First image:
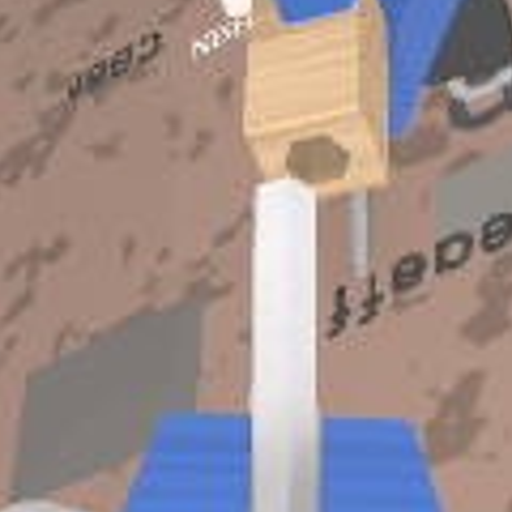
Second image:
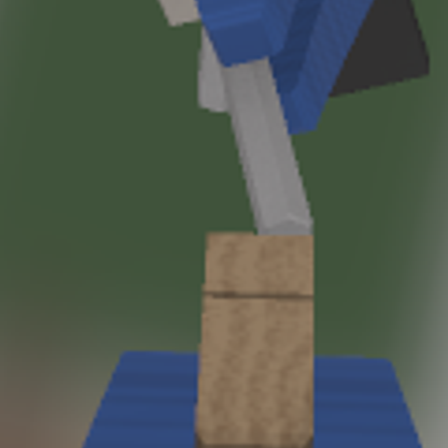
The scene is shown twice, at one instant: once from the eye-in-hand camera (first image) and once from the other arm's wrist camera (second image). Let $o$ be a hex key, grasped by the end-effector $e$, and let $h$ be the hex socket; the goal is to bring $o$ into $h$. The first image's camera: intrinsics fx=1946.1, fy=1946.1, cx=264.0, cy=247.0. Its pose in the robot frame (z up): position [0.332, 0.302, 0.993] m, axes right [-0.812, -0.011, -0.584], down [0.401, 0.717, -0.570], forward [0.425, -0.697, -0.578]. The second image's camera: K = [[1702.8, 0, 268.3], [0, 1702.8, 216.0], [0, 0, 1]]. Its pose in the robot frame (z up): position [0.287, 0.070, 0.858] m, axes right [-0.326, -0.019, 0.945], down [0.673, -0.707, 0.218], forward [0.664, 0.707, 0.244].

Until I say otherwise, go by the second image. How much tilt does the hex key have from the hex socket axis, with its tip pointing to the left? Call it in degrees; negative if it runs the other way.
-10

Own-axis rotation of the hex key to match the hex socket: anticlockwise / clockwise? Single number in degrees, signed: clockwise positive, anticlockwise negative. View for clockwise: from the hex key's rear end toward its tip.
4

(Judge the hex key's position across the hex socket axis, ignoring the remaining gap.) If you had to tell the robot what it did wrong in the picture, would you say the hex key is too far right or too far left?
I'd say it's too far right.

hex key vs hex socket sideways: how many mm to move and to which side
2.6 mm, left

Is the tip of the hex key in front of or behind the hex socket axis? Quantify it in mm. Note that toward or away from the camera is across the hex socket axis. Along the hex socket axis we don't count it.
Behind, 2.0 mm

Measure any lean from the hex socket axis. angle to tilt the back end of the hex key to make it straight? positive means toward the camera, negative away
+2°

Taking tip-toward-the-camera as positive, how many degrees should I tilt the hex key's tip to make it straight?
-2 degrees
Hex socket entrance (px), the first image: [317, 160]
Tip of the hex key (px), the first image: [284, 194]
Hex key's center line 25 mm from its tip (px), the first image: [283, 455]
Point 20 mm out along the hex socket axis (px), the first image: [313, 326]
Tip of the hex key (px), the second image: [287, 237]
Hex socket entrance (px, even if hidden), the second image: [259, 270]
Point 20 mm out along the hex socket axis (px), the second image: [263, 129]
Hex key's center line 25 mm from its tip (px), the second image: [247, 80]
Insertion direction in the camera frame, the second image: [-0.02, 0.70, -0.72]
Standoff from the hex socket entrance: 6.6 mm
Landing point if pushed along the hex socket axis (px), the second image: [286, 286]
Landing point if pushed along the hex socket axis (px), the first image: [286, 143]

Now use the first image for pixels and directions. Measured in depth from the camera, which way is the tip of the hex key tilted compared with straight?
Toward the camera

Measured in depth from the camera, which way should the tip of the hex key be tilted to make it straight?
Away from the camera
